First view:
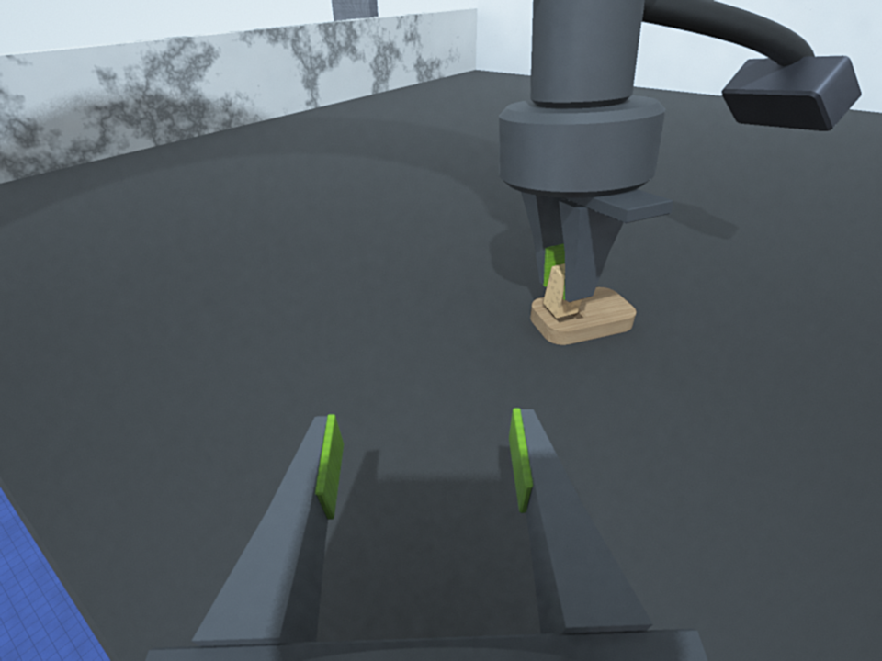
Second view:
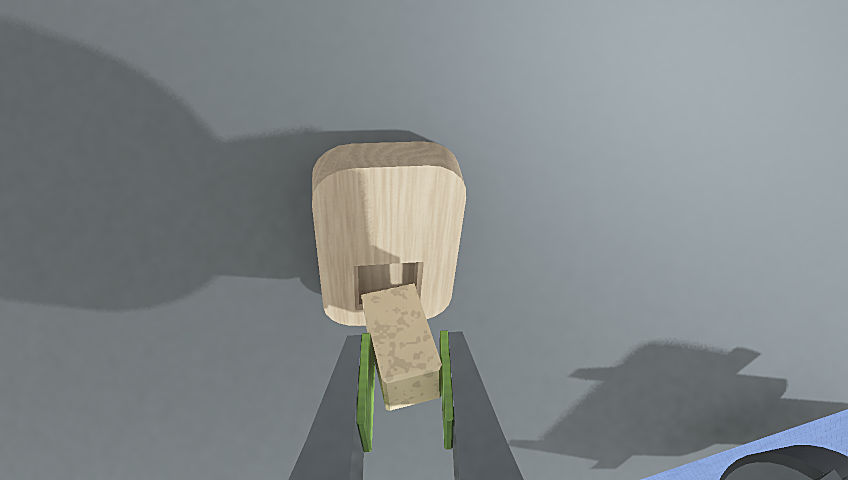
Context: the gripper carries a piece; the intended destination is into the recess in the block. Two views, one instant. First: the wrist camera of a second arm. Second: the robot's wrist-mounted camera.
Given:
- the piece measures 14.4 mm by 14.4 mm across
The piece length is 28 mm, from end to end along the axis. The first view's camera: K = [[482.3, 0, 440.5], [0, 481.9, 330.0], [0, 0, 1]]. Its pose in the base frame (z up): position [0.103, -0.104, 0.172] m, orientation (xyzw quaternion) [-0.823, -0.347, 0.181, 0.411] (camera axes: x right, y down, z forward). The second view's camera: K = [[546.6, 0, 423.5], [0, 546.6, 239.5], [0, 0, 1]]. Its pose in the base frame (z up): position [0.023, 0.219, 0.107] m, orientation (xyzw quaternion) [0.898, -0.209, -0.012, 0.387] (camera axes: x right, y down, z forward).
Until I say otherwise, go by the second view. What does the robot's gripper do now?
Tilt the piece's rear end 7.1° left, pivoting on its tip. Roll it 4.6° clockwise, as seen from its rear end. Shift the piece 3.9 mm towards the camera. Then guide it straight in.

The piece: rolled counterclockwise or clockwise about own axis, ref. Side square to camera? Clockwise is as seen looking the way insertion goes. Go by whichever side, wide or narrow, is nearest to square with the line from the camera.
clockwise
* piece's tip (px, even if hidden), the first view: (559, 308)
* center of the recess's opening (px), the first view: (565, 311)
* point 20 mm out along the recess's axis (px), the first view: (570, 282)
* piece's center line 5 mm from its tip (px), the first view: (561, 302)
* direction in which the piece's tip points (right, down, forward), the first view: [-0.04, 0.73, 0.68]
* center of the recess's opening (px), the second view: (388, 286)
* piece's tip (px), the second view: (389, 303)
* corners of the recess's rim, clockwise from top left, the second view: (358, 268), (419, 265), (416, 303), (359, 307)
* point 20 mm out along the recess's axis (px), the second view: (395, 348)
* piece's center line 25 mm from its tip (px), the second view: (411, 381)
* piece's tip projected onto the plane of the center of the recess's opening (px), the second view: (388, 296)
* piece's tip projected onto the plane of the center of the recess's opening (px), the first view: (559, 312)
